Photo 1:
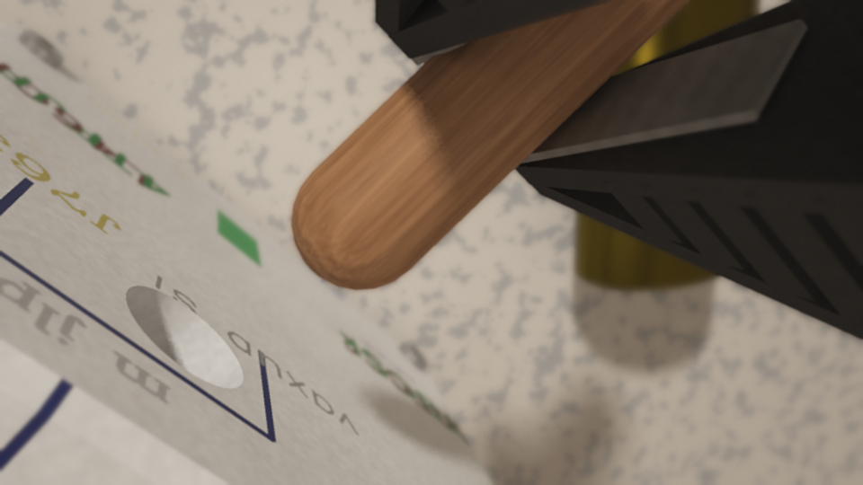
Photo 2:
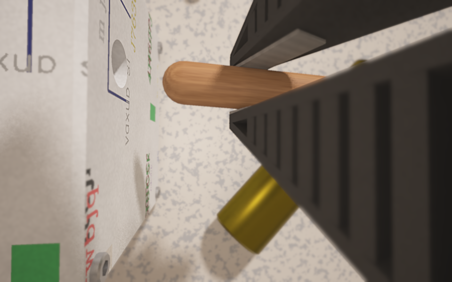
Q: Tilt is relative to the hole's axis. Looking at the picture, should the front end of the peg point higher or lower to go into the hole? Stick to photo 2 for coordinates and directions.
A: lower

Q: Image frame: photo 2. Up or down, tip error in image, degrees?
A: Up 3°

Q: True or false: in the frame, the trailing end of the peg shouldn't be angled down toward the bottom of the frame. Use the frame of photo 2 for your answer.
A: True

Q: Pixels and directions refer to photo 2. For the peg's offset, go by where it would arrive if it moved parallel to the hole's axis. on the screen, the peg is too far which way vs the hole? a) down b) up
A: a

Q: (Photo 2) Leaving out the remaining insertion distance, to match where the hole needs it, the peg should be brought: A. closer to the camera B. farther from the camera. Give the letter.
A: B
